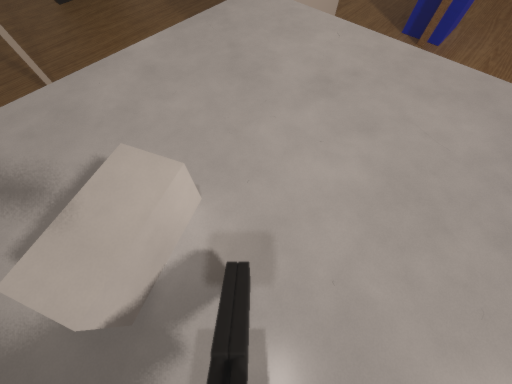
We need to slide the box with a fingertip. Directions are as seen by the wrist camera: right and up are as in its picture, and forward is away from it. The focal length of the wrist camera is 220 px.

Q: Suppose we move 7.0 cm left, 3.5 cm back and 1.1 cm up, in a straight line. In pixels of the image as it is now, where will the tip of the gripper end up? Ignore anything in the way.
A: (36, 282)

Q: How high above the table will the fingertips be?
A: 5.0 cm

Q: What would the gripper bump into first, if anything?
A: The box
